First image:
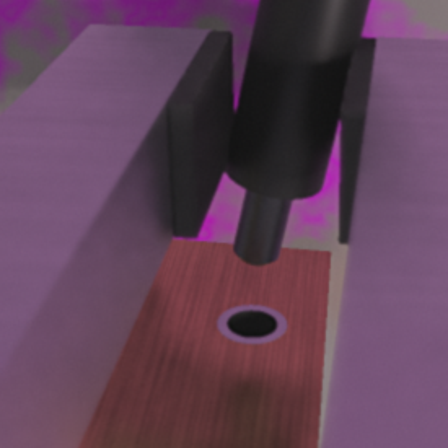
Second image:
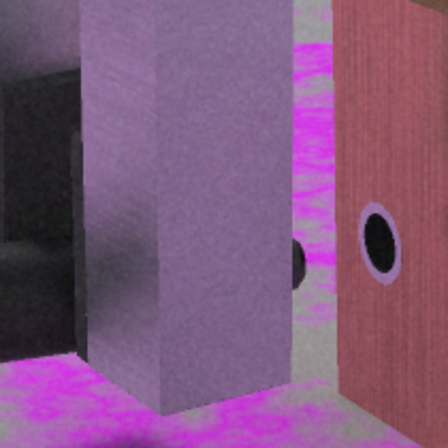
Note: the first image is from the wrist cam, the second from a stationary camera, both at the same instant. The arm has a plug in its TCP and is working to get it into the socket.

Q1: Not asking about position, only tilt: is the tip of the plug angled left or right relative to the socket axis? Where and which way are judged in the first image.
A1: Left
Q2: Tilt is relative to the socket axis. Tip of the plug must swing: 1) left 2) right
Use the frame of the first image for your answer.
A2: 2
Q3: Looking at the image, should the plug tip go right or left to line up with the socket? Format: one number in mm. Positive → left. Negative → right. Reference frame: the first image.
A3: 0
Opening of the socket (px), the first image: (252, 324)
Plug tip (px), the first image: (254, 257)
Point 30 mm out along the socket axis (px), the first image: (267, 92)
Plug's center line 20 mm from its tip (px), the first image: (290, 102)
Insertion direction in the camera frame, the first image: [-0.12, 0.91, 0.39]
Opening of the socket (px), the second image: (380, 243)
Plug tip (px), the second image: (299, 260)
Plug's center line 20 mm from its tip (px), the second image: (104, 288)
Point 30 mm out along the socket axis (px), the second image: (106, 299)
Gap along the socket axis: 9 mm
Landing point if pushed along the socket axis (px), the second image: (381, 243)
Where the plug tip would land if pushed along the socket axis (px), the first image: (250, 324)
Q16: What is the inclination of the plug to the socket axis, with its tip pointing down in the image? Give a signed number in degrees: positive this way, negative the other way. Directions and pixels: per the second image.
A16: +3
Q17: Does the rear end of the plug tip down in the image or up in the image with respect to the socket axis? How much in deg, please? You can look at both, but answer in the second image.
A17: 3° up
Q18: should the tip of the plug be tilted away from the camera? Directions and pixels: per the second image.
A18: yes
